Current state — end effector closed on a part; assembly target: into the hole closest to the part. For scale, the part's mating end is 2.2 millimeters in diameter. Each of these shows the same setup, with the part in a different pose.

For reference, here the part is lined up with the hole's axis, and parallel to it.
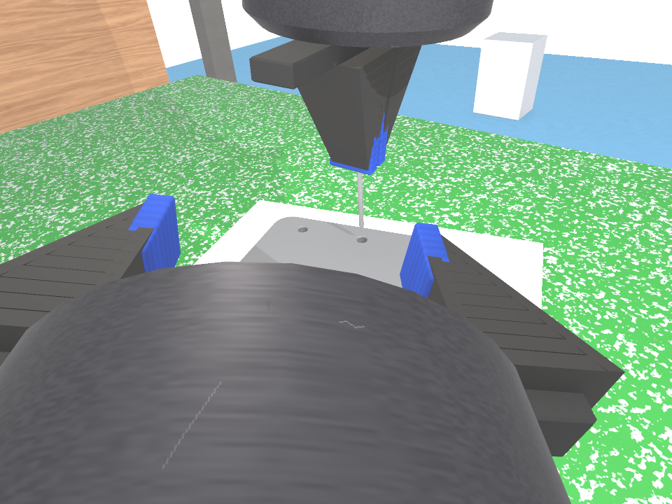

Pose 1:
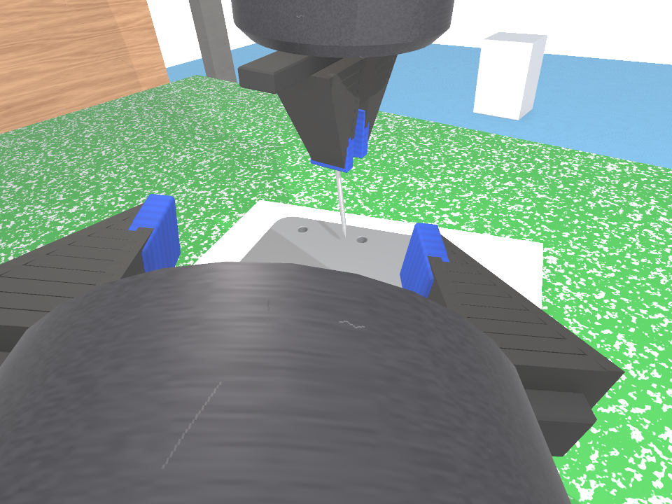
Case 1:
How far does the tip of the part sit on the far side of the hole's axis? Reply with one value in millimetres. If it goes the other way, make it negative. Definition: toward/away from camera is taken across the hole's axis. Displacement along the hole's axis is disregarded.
-1.8
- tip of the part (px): [345, 236]

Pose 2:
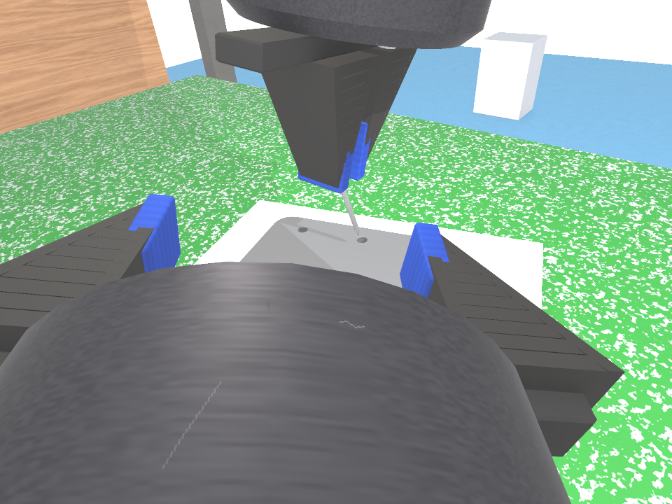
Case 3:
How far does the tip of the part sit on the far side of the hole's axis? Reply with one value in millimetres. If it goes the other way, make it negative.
-6.5
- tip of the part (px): [358, 235]

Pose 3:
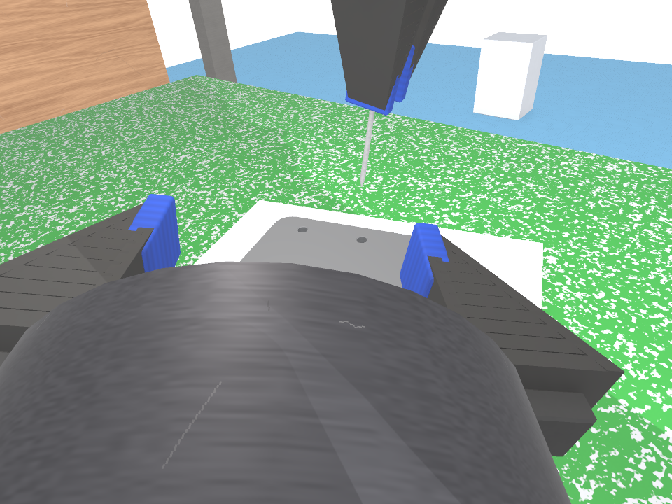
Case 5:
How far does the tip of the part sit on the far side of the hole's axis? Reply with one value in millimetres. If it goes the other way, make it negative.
-1.1
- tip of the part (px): [361, 186]

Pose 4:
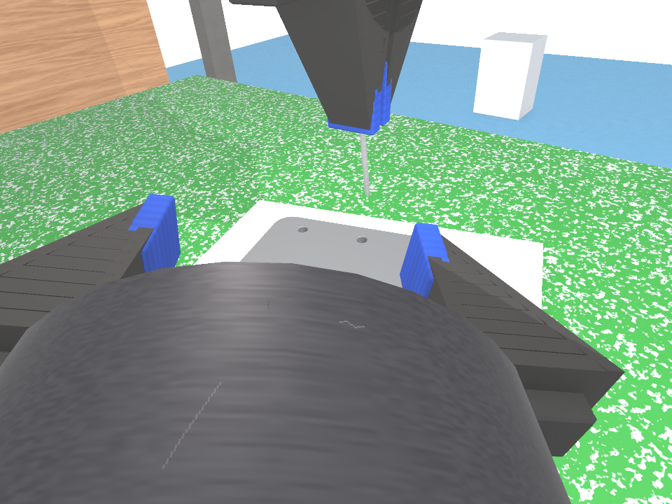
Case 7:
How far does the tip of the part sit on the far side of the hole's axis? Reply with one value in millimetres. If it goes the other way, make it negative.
-2.2
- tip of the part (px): [367, 197]

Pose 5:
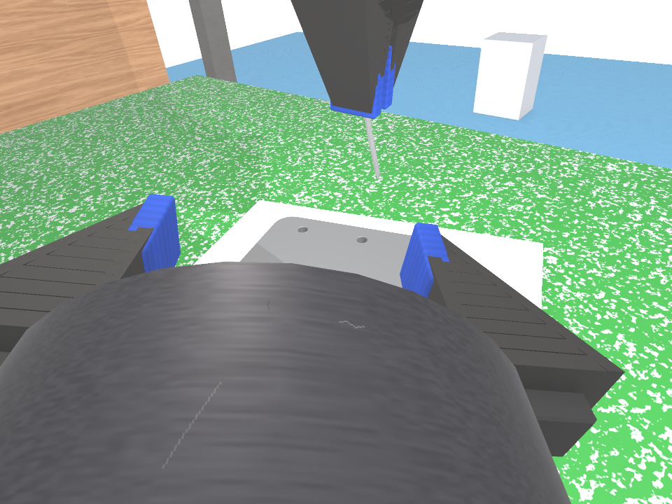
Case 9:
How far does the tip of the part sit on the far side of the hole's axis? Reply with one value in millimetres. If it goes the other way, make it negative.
+6.5
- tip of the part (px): [378, 179]

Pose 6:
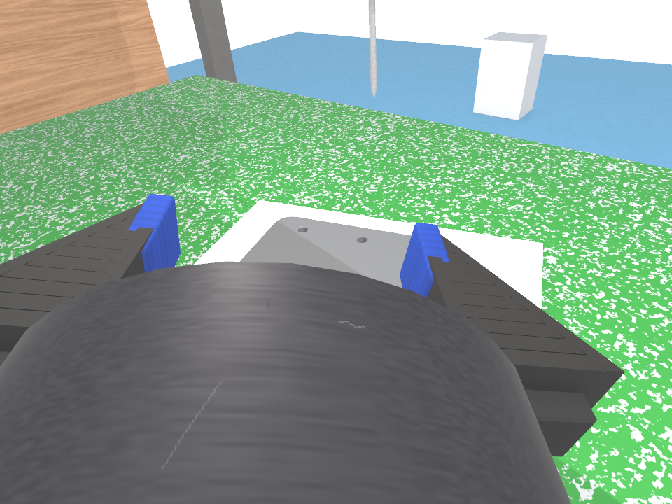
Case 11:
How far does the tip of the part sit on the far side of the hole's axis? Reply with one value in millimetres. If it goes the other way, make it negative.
-3.5
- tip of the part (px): [374, 97]

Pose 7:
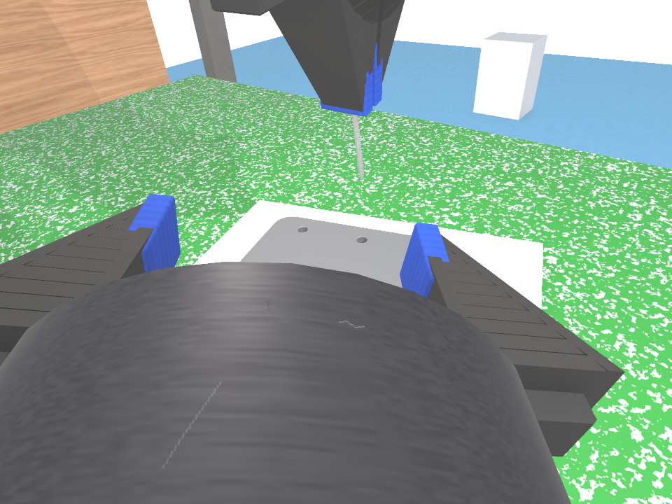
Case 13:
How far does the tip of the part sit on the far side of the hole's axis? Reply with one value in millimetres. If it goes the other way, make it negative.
+1.4
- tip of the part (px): [362, 180]
